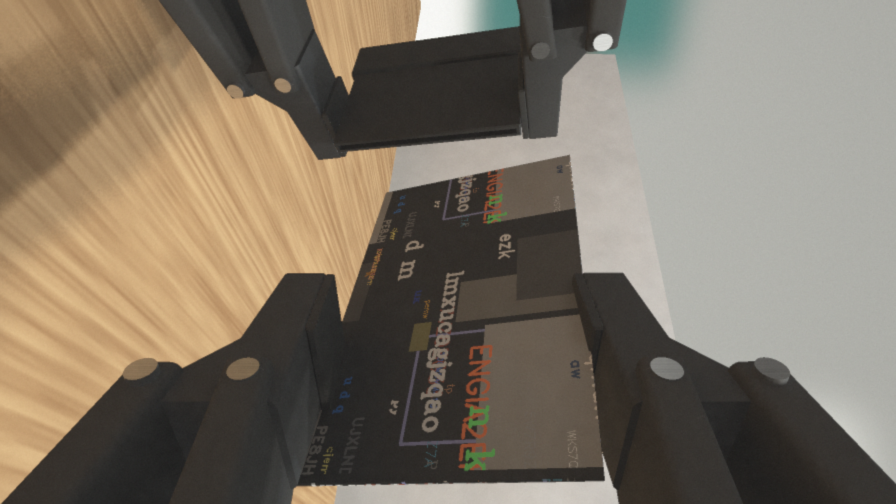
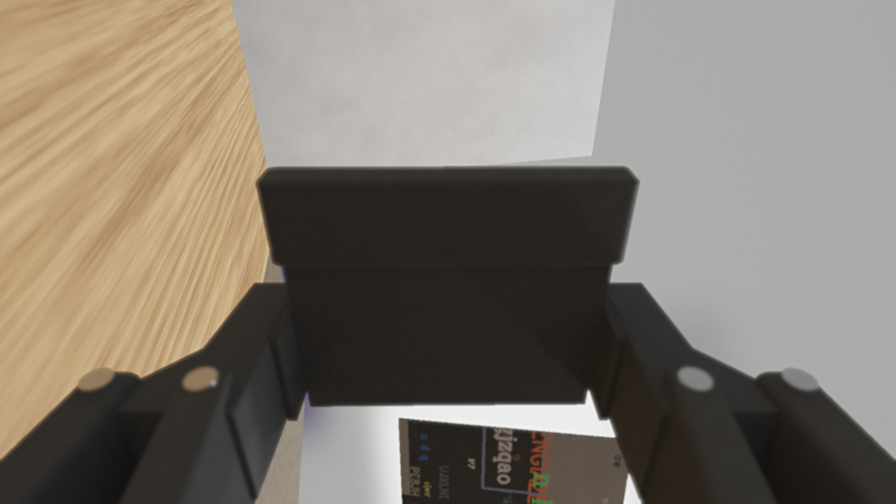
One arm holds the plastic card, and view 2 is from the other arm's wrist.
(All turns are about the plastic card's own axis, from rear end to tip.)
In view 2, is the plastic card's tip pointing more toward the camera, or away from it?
toward

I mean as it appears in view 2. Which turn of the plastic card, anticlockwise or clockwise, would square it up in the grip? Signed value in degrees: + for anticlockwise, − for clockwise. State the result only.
18

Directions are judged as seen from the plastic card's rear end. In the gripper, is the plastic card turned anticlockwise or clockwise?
anticlockwise
